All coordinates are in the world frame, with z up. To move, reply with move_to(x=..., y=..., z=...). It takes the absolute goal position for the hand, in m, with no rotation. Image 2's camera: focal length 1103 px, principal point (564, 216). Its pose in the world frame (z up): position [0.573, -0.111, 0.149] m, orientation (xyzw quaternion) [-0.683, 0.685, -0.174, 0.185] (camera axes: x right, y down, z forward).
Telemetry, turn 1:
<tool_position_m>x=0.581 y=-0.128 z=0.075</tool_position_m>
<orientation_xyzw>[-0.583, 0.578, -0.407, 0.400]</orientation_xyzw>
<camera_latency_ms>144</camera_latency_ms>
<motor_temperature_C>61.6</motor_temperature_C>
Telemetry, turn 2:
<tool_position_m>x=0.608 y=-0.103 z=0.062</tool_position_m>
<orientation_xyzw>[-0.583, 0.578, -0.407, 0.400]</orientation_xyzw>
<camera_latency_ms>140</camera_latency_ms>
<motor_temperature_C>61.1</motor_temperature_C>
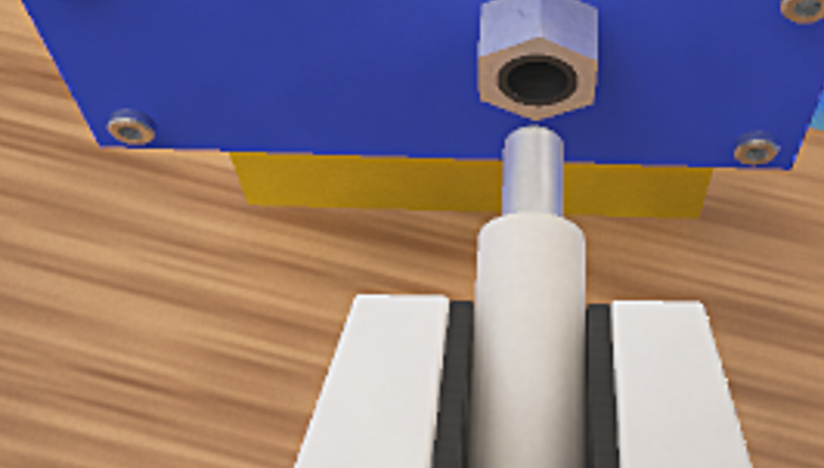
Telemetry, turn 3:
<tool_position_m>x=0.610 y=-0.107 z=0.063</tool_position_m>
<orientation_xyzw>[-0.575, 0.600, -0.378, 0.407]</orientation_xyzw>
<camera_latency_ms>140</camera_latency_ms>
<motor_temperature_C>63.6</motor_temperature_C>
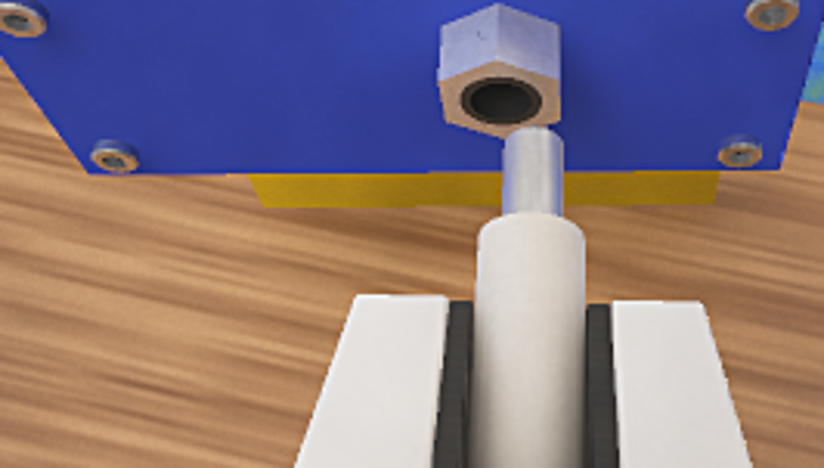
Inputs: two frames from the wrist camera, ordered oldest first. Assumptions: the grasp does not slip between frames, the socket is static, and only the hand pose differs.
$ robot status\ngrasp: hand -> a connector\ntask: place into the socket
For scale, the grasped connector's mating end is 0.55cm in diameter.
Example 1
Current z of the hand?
0.063 m
